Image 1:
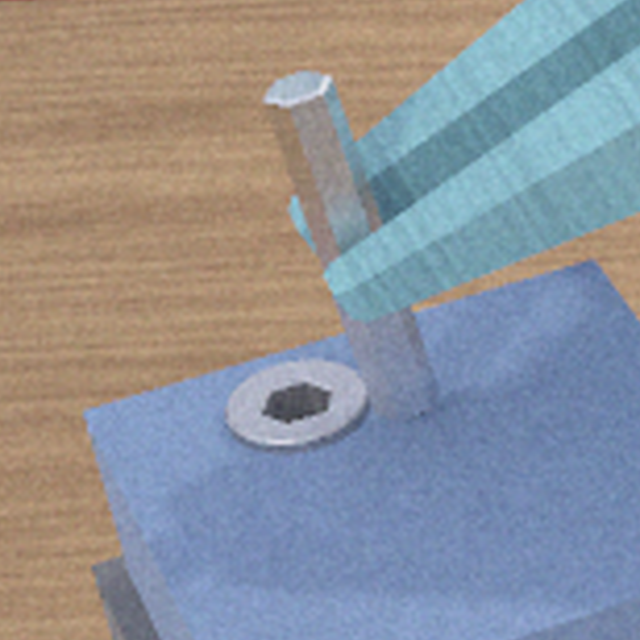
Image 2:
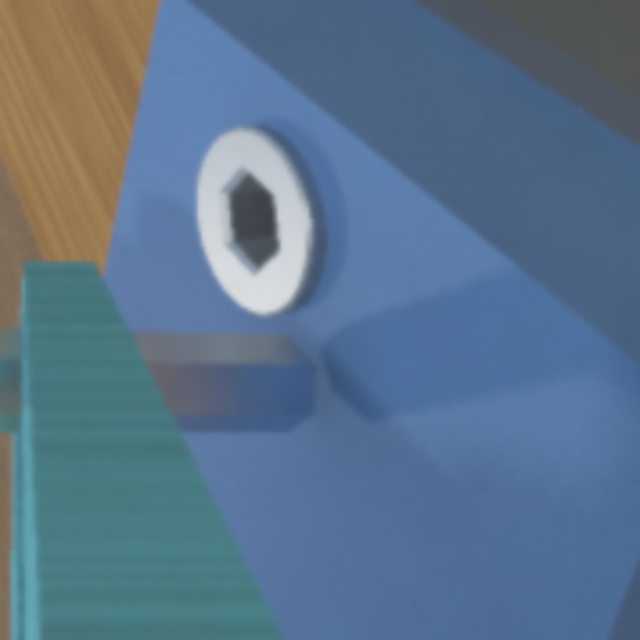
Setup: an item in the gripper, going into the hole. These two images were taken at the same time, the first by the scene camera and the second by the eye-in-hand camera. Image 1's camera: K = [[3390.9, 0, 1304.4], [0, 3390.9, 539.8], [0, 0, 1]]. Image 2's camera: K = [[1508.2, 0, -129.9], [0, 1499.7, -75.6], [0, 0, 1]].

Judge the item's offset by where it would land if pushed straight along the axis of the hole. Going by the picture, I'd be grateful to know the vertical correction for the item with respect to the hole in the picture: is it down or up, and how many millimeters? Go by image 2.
Up, 15.4 mm
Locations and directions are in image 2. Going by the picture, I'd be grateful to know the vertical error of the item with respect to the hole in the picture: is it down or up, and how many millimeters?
Down, 15.4 mm
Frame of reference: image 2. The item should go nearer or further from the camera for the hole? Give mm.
Further, 2.7 mm.
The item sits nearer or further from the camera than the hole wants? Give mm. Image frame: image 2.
Nearer, 2.7 mm.
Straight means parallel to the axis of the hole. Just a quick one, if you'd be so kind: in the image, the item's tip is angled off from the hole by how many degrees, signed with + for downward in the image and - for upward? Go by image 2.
+8.4°
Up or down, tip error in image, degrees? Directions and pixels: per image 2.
Down 8.4°
